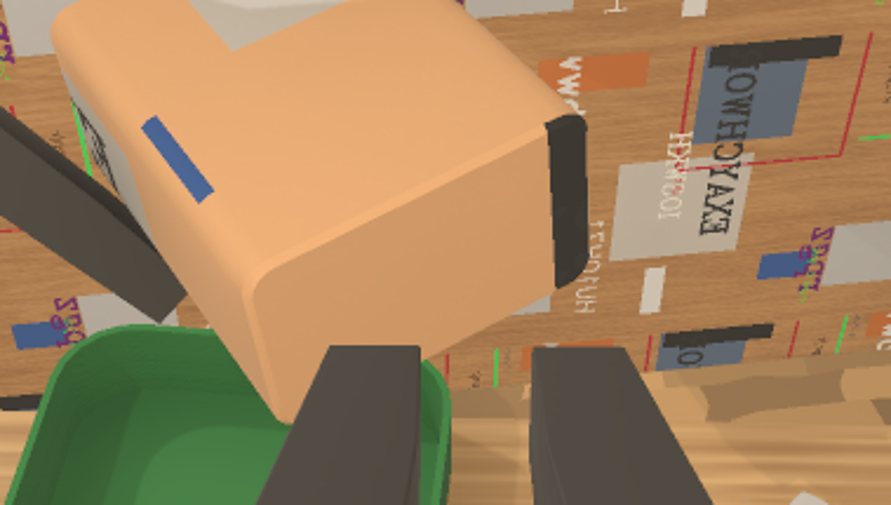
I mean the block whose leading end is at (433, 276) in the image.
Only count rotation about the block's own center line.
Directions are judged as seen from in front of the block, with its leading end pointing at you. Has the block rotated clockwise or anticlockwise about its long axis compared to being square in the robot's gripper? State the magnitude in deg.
31° clockwise
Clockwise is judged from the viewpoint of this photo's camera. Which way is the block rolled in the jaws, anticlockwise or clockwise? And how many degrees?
31° clockwise
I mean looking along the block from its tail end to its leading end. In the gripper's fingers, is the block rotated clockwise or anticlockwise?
Anticlockwise
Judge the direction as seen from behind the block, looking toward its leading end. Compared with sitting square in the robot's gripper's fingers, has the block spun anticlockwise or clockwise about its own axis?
Anticlockwise
